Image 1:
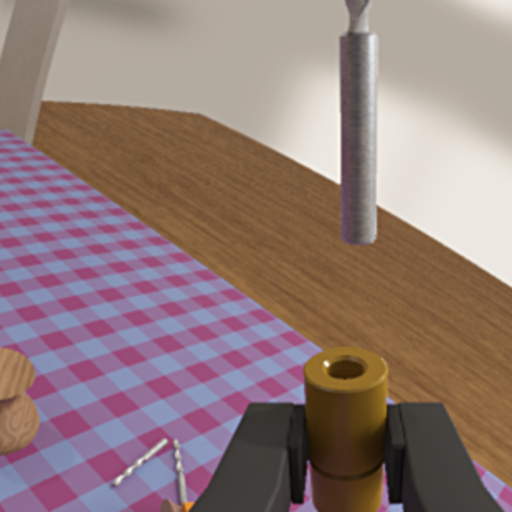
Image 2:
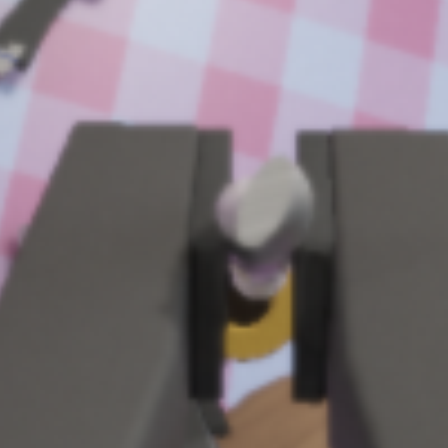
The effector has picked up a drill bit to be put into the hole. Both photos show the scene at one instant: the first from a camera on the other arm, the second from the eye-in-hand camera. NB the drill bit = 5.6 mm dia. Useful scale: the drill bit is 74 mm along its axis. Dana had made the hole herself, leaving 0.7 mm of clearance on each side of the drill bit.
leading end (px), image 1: (358, 240)
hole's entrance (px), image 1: (345, 366)
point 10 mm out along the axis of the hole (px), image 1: (344, 317)
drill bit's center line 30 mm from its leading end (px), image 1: (358, 52)
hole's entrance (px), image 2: (243, 298)
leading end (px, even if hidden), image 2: (259, 272)
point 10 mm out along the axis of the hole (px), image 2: (242, 295)
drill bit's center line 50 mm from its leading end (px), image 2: (262, 234)
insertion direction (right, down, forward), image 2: [0.02, 0.16, 0.99]
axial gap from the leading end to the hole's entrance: 23.3 mm
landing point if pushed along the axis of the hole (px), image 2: (259, 282)
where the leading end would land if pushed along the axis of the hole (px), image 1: (358, 363)
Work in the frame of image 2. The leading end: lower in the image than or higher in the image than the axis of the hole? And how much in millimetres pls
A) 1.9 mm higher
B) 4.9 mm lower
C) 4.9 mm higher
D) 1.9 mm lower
A
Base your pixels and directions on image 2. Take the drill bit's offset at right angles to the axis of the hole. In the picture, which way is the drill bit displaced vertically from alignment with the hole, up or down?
Up
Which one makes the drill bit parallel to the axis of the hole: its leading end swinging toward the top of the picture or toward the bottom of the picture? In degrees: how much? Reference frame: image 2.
0 deg
